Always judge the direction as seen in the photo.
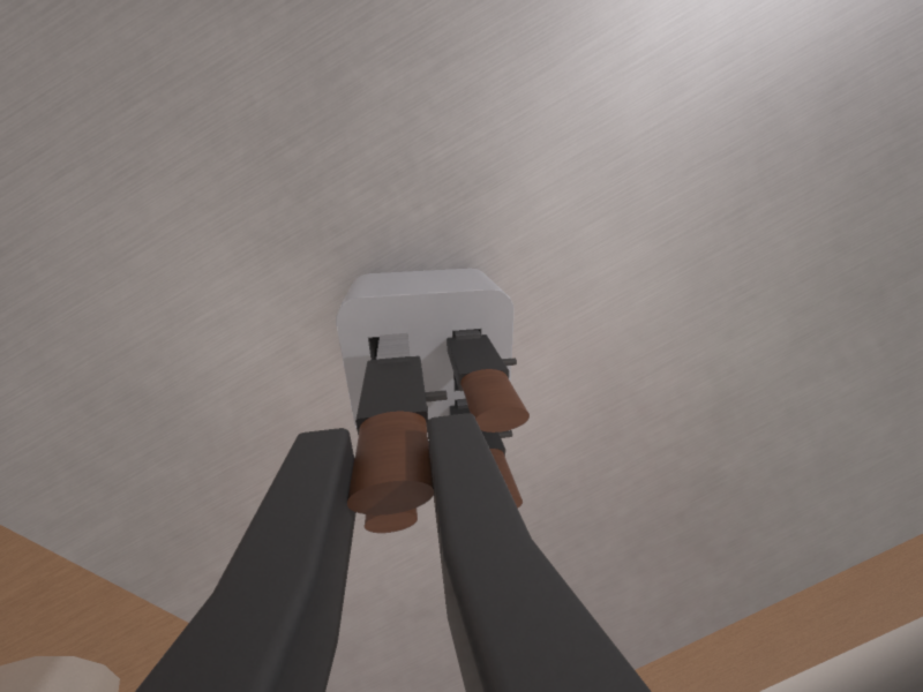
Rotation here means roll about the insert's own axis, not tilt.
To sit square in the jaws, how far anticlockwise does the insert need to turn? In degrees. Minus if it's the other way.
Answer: 0
